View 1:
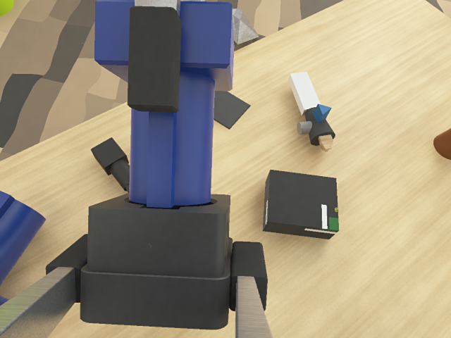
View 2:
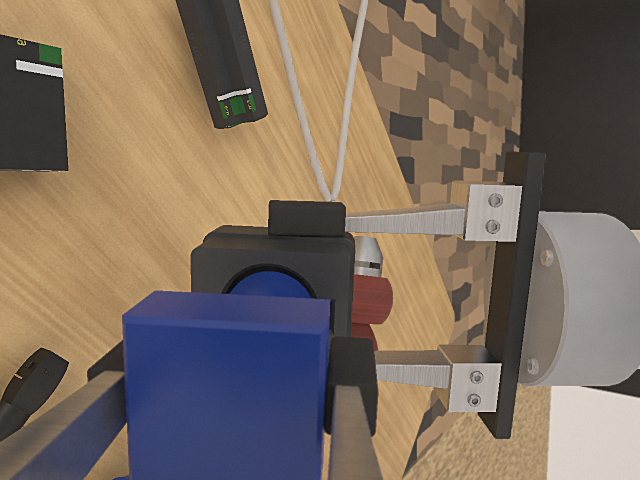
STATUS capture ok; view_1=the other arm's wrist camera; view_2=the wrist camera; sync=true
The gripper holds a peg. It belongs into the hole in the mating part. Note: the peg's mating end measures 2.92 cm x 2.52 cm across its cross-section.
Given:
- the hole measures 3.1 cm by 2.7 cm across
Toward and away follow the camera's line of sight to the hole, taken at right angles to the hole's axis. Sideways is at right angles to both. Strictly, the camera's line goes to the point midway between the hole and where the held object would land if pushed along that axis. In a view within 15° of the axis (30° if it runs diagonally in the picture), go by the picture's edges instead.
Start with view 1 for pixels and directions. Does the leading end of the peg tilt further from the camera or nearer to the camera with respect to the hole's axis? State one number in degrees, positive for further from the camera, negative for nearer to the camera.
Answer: 0
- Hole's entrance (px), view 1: (171, 199)
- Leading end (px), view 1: (170, 199)
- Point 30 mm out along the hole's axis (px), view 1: (175, 104)
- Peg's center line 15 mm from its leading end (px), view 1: (172, 151)
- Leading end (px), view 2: (270, 314)
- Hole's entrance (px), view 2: (268, 313)
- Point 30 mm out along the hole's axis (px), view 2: (246, 358)
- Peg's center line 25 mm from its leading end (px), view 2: (253, 351)
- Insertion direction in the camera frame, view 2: [0.06, -0.20, 0.98]
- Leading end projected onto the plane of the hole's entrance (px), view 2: (270, 314)
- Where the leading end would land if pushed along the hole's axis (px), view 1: (170, 200)
